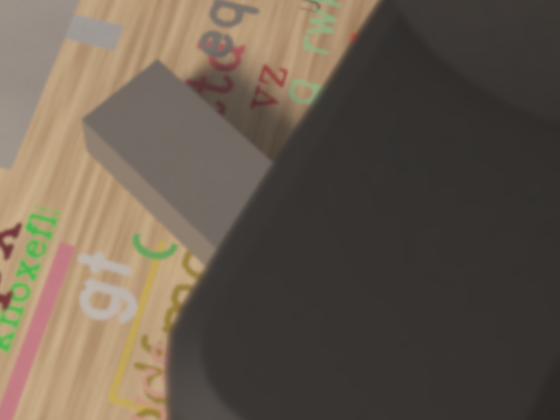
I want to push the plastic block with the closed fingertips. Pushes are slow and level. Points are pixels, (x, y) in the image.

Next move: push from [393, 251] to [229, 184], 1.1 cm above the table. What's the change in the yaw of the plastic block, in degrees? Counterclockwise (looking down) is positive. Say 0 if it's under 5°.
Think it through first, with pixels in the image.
In the image, it goes mostly left.
The center of mass is at [195, 174]. Projected to the push's height, it's at [195, 169].
The push's line passes through the center of mass.
Pushing left, through the center of mass, slides it with almost no turn.
Answer: 0
